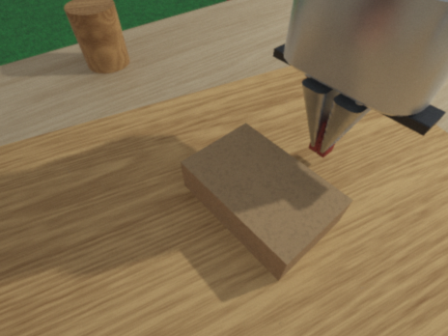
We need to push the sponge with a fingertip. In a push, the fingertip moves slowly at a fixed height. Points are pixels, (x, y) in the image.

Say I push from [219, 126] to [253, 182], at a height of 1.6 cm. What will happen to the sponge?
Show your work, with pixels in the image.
In the image, it goes mostly down.
The center of mass is at [260, 192].
The push's line passes through the center of mass.
Pushing down, through the center of mass, slides it with almost no turn.
Answer: It slides along with almost no turn.
